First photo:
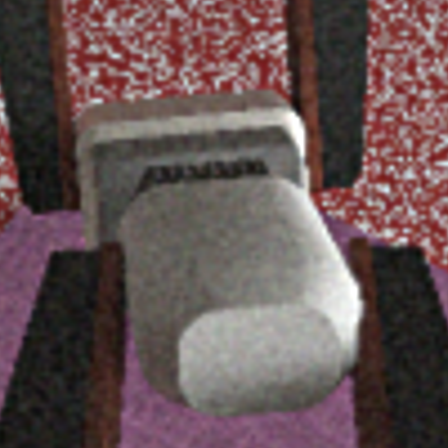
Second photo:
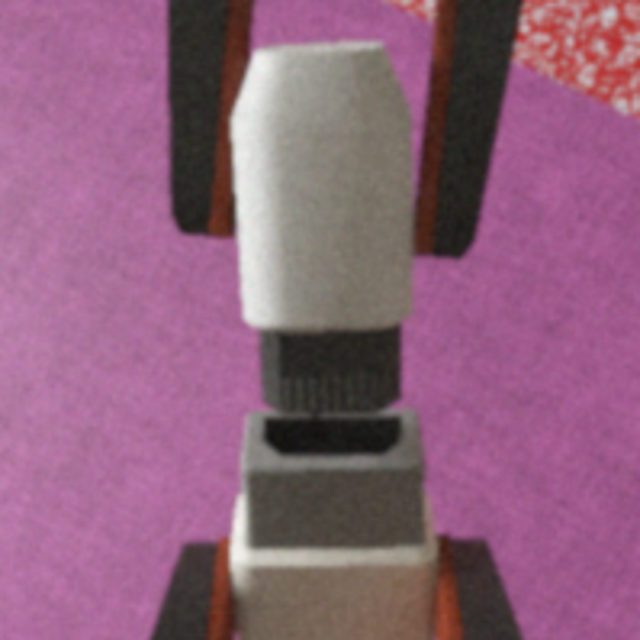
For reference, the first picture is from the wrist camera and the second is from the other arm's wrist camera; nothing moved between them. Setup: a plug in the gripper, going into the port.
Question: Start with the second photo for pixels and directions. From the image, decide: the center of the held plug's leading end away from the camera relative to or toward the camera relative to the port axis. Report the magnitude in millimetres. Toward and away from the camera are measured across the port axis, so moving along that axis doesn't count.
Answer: toward, 3 mm
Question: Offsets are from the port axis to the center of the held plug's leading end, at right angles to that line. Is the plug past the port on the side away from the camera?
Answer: No
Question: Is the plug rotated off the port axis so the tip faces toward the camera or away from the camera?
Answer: toward
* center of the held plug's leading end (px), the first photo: (206, 211)
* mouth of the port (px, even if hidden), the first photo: (204, 228)
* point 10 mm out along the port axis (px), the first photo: (213, 254)
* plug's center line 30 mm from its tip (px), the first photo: (251, 336)
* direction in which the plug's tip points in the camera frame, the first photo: [-0.06, -0.34, 0.94]
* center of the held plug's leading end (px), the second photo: (332, 399)
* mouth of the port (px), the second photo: (332, 435)
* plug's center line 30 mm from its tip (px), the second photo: (321, 99)
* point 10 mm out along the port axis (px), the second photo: (331, 349)
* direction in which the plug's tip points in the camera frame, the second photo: [0.05, 0.91, 0.41]
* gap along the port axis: 5 mm
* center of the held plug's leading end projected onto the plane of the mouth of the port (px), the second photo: (332, 447)
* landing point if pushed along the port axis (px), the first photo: (201, 198)
